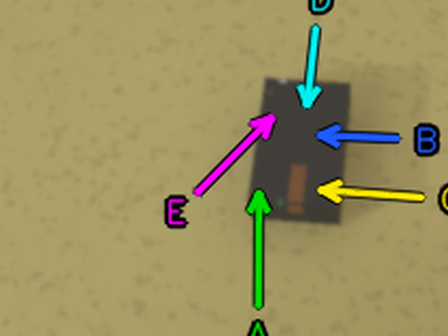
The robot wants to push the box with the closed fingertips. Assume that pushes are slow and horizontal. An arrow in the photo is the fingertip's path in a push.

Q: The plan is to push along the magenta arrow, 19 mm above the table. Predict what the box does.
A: It slides, and turns clockwise by about 15° (seen from above).
